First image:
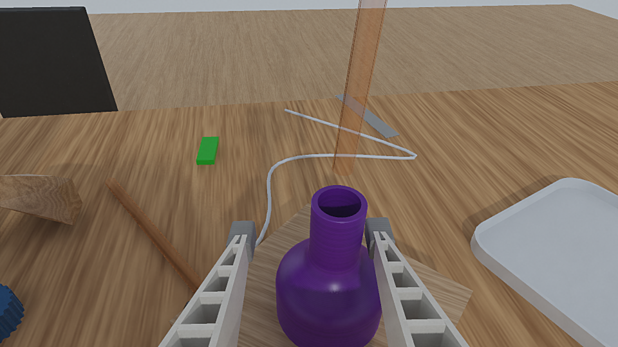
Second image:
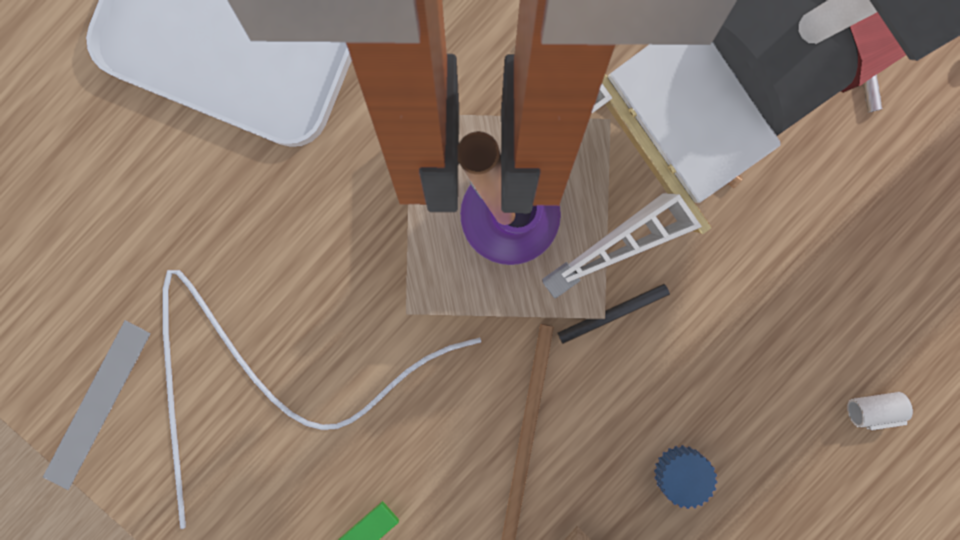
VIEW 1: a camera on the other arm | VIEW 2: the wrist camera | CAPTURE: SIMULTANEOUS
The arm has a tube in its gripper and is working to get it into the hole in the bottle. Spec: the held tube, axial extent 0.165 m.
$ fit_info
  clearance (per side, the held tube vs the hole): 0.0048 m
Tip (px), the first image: [342, 169]
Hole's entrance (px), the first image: [339, 202]
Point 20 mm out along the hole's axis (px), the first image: [343, 164]
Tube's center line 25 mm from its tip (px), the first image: [352, 115]
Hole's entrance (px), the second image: [517, 208]
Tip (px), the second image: [505, 215]
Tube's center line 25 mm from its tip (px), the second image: [503, 210]
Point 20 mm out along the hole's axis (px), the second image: [521, 205]
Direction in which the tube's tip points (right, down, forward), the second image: [0.07, 0.00, 1.00]
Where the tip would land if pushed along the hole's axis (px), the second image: [503, 216]
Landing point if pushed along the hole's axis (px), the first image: [340, 190]
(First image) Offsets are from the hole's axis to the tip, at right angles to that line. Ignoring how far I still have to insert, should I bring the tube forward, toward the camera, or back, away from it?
I should bring it forward.
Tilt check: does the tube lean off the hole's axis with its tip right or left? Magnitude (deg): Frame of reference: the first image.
4° left
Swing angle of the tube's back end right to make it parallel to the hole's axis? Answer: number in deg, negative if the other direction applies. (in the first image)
-4
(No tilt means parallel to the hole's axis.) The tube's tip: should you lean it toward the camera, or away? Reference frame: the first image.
away
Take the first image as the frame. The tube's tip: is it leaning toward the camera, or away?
toward
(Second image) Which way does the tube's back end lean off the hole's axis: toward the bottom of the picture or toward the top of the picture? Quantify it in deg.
1° up
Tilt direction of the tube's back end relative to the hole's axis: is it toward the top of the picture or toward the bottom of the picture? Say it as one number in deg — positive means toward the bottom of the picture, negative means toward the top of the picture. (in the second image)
-1
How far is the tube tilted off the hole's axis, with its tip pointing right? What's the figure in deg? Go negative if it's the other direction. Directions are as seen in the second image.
+5
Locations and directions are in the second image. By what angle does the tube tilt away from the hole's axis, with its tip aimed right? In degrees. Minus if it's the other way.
+5
